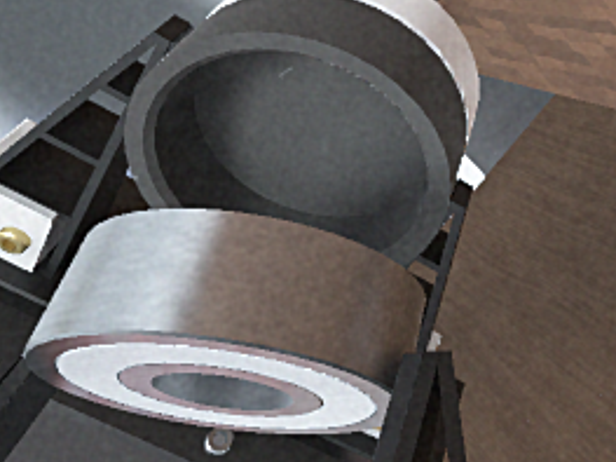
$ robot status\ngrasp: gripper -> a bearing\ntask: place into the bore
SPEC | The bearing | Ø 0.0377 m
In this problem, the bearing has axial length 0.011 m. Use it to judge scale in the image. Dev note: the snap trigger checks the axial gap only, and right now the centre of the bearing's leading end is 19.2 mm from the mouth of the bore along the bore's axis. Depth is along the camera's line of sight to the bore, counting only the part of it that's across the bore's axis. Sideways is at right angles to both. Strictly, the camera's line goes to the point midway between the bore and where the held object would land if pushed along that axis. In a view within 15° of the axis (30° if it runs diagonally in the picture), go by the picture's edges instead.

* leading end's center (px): [263, 282]
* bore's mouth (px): [289, 172]
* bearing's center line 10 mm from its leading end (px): [229, 377]
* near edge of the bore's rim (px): [344, 75]
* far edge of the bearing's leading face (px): [226, 324]
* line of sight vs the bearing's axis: 72 degrees
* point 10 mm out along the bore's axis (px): [257, 224]
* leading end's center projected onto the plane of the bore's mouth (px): [323, 171]
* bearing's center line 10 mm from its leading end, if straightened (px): [220, 360]

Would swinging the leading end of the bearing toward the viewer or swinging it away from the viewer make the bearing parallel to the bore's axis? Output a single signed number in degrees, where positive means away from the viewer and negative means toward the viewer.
19

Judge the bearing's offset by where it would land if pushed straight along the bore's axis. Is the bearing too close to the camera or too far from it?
Too close

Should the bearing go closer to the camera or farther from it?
Farther

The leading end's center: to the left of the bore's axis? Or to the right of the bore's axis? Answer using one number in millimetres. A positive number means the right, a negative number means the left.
4
